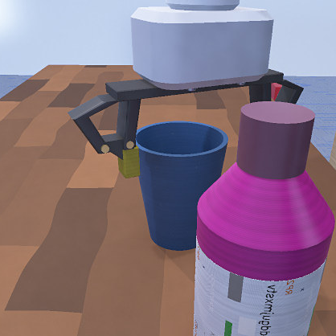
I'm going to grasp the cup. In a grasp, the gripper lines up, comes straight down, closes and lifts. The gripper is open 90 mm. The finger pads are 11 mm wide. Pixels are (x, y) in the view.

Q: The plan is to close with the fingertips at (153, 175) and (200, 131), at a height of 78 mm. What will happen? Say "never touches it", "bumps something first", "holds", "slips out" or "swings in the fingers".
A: holds
